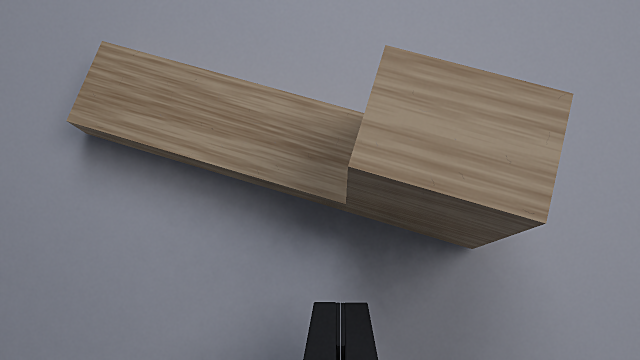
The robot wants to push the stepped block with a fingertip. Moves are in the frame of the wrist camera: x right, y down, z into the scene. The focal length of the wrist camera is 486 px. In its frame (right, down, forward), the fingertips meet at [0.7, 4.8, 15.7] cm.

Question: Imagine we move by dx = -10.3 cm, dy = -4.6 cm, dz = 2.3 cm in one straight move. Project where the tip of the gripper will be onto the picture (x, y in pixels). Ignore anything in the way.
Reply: [60, 185]

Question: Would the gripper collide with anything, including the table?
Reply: No

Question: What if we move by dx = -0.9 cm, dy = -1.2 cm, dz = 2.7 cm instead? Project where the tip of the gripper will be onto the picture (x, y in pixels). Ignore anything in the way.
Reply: [313, 274]
